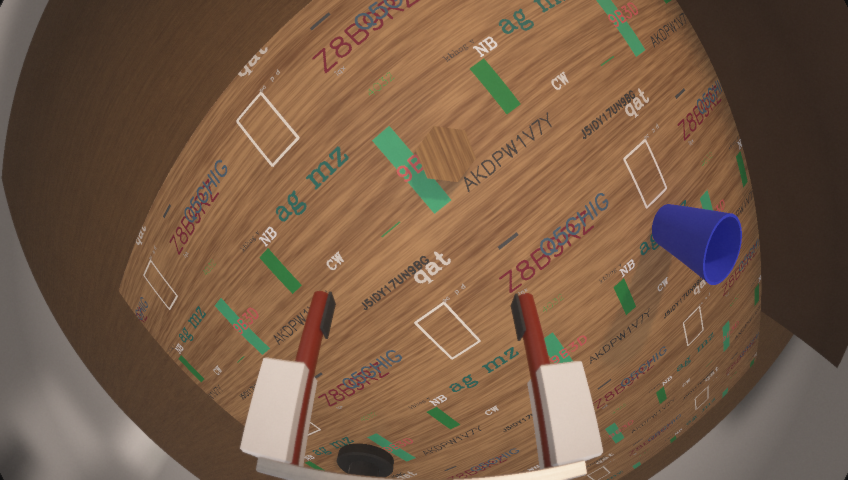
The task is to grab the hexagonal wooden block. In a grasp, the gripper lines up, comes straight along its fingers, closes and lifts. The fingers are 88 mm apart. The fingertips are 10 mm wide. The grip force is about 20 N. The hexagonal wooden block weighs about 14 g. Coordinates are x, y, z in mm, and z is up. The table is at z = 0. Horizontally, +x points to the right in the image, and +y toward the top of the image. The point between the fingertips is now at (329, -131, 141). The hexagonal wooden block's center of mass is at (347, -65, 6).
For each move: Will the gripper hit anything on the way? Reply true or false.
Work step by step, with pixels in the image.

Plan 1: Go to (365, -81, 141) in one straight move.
Path of the gripper's tip: (423, 300) to (506, 194)
Height above the table: 141 mm to 141 mm
Nothing is in the way.
Answer: false
